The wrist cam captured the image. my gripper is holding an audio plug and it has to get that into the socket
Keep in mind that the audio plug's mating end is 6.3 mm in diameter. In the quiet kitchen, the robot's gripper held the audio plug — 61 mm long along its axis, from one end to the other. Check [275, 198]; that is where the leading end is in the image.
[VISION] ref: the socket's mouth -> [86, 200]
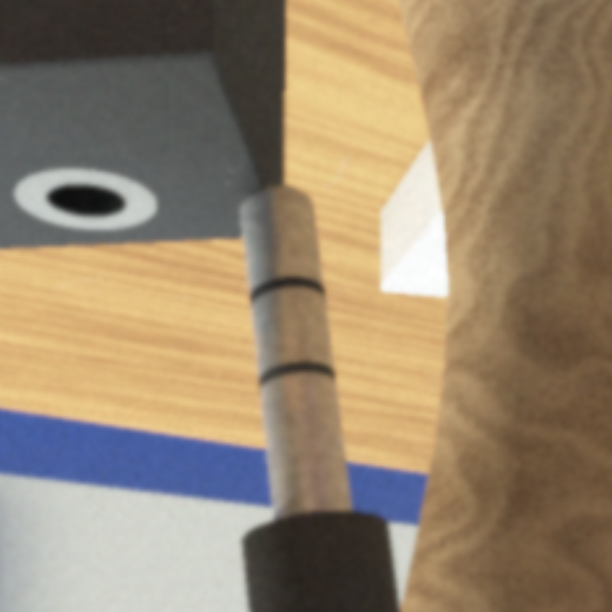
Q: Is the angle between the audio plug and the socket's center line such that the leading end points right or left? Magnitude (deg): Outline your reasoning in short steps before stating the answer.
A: Leading end at [275, 198]
30 mm back along its center line: [315, 533]
If it were straight, that would be at [273, 545]
The difference has a component of 37.4 px right
At about 12.26 px/mm, that's 37.4 / 12.26 = 3.1 mm
Its rear end leans asin(3.1 / 30) = 6° that way, so its leading end points left
So: 6° left
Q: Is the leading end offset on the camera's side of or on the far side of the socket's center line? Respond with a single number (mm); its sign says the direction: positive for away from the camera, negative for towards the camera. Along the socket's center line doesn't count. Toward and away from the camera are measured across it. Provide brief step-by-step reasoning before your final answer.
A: Leading end at [275, 198], socket at [86, 200]
Gap along the axis ≈ 0.5 mm
Pushed straight in, it lands at [275, 193]
Its miss has a component of 18.3 px towards the camera
Scale that way ≈ 4.99 px/mm
Offset = 18.3 / 4.99 = 3.7 mm
So: -3.7
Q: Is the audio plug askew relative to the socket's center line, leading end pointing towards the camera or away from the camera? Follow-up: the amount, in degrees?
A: 7° away
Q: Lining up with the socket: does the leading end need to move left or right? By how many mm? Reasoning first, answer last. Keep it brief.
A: Leading end at [275, 198], socket at [86, 200]
Gap along the axis ≈ 0.5 mm
Pushed straight in, it lands at [275, 193]
Its miss has a component of 189.3 px right
Scale that way ≈ 11.74 px/mm
Offset = 189.3 / 11.74 = 16.1 mm
So: 16.1 mm left
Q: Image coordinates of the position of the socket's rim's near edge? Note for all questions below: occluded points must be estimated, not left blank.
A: [83, 182]
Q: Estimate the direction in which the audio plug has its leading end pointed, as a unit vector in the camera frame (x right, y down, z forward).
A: [-0.12, -0.97, 0.23]
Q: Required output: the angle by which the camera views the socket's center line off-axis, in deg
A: 66
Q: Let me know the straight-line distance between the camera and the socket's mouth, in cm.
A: 11.7 cm
